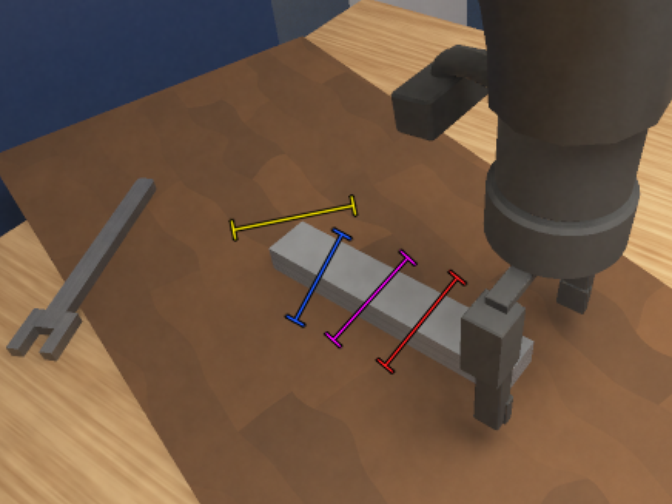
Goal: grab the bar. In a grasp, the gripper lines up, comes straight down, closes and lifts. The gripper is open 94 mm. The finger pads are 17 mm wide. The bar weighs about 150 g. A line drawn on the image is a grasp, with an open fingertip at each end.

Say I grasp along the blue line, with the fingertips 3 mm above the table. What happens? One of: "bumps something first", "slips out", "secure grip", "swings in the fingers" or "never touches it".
swings in the fingers
